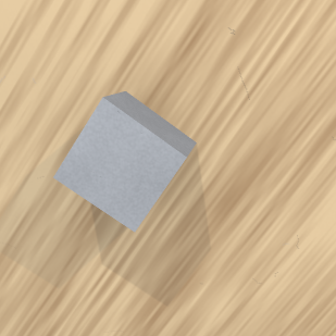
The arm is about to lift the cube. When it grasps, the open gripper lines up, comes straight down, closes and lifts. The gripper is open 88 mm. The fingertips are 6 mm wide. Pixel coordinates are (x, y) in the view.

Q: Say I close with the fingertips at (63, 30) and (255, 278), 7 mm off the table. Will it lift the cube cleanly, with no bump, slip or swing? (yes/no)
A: yes
